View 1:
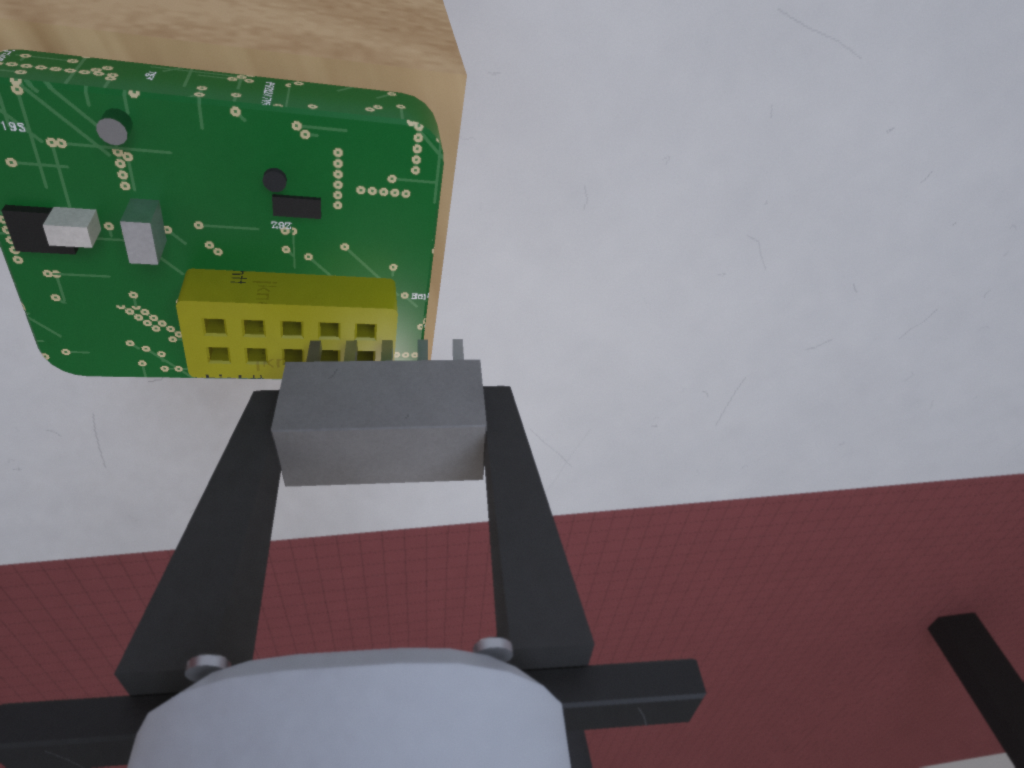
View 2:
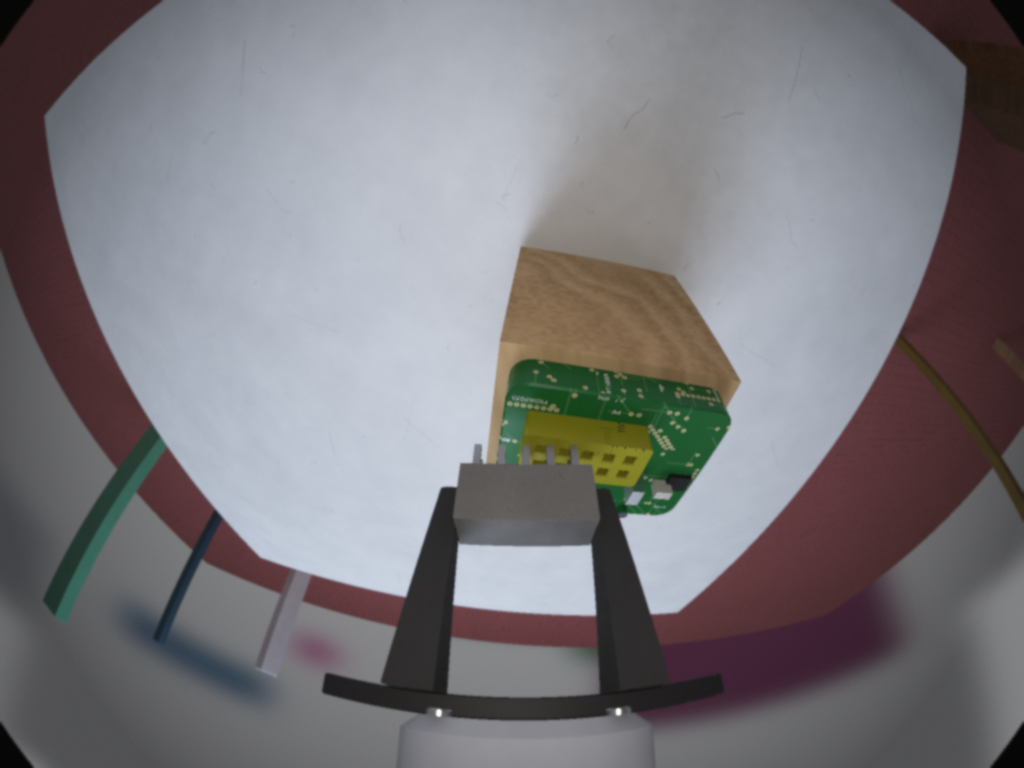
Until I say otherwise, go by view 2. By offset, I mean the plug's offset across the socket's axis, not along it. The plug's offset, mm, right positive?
-21 mm
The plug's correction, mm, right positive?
21 mm
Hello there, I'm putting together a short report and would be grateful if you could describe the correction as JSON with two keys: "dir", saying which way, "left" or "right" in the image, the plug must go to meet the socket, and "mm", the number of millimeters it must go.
{"dir": "right", "mm": 21}
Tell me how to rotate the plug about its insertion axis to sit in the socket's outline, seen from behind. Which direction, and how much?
Clockwise, 6.3 degrees
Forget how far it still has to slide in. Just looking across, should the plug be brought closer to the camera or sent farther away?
farther away
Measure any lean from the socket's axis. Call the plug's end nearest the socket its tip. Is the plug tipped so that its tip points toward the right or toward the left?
Its tip points toward the left.
